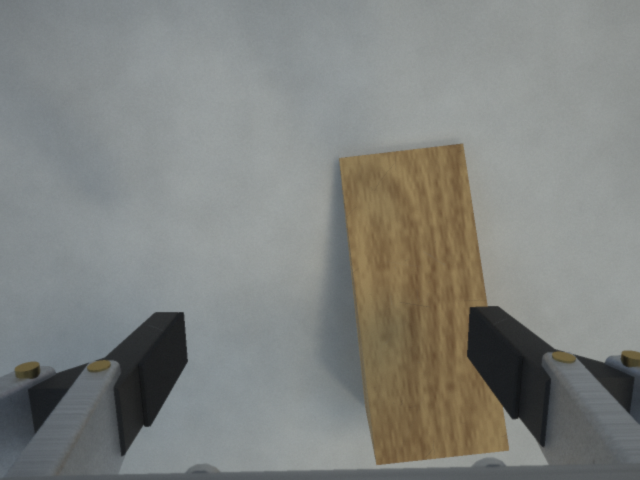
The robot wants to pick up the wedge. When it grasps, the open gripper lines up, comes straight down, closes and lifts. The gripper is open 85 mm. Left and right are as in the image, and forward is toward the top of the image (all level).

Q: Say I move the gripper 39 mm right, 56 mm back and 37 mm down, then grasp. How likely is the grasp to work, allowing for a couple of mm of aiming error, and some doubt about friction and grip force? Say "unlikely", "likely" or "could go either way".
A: likely
